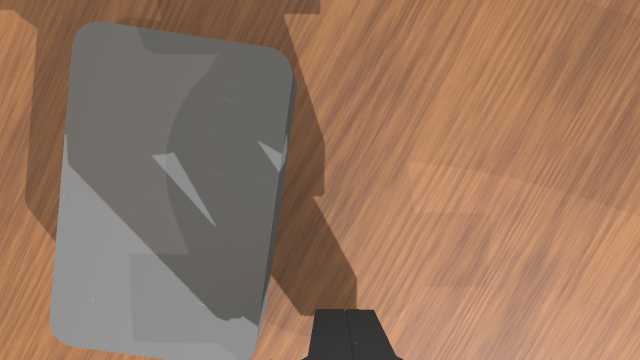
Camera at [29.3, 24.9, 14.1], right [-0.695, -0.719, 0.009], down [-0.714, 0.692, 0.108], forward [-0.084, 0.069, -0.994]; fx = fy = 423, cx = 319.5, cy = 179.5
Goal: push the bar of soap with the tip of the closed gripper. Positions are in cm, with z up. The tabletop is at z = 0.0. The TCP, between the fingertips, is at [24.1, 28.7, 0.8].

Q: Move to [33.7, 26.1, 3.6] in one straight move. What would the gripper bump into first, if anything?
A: The bar of soap

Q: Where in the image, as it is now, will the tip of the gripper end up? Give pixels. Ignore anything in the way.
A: [152, 39]

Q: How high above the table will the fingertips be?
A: 3.6 cm

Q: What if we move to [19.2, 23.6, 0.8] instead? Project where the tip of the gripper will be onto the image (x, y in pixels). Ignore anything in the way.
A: [556, 327]

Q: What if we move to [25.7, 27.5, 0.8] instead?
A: [337, 271]

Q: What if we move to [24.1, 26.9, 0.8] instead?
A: [384, 292]

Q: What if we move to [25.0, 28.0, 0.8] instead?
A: [337, 295]
